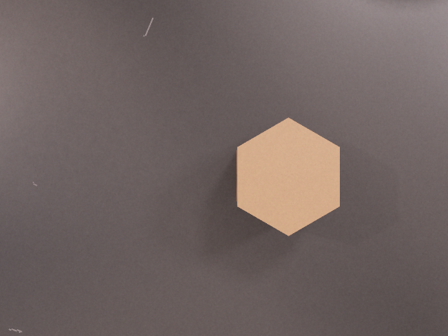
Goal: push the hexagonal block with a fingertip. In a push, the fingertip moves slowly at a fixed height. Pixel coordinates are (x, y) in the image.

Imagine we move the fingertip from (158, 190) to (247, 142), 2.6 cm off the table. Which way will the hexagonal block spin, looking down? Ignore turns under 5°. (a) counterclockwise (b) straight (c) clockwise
c
